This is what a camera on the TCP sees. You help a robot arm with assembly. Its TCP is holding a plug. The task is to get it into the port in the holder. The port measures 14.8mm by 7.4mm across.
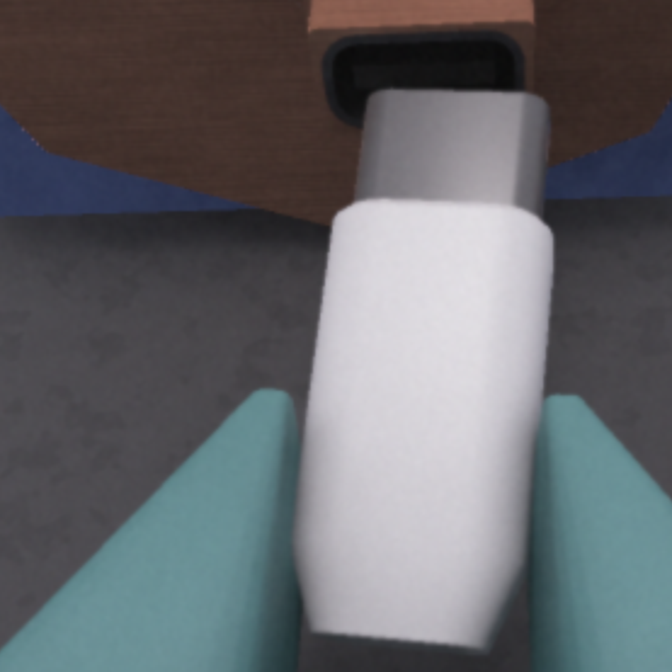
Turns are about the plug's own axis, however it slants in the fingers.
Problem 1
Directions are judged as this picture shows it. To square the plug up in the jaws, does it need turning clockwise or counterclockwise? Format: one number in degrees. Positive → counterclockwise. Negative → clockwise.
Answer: -7

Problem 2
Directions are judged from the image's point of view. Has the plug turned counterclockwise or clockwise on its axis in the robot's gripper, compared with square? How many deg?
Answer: counterclockwise, 7°
